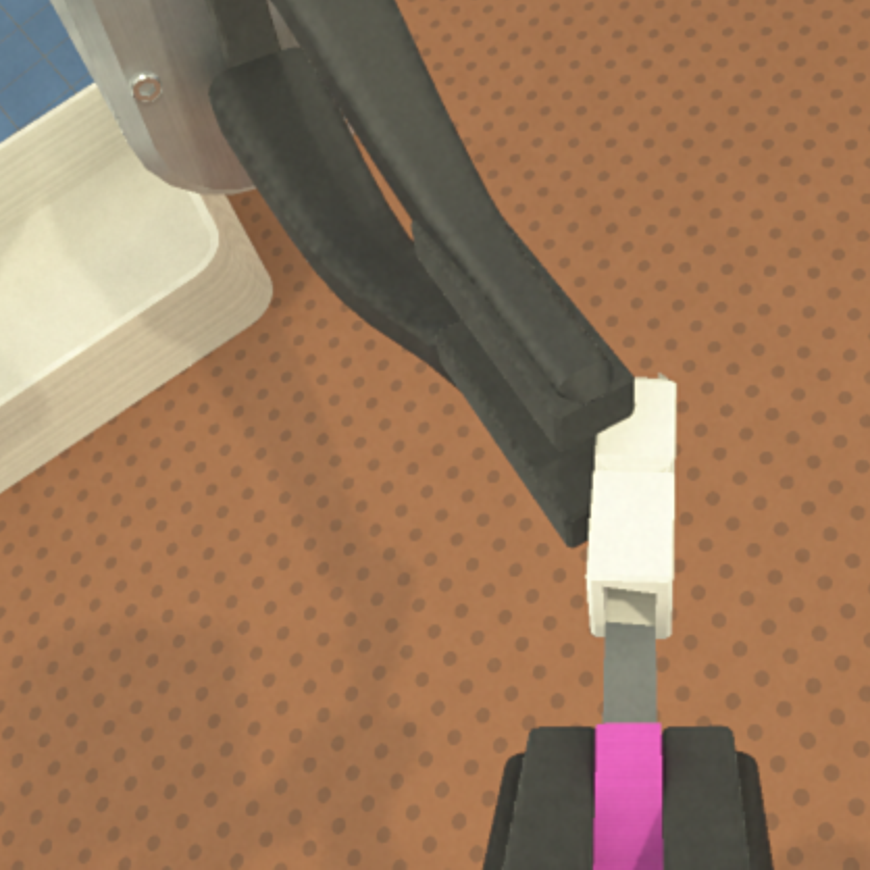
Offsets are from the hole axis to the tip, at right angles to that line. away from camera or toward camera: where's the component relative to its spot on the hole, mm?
away from camera, 3.0 mm
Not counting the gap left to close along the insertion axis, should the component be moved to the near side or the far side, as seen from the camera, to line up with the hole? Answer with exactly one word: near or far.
near
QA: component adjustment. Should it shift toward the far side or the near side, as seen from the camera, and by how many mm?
Near side, 3.0 mm
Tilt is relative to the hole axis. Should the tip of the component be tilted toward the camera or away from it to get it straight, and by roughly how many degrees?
Away from the camera, 2°
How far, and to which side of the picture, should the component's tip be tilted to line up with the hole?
2° to the right
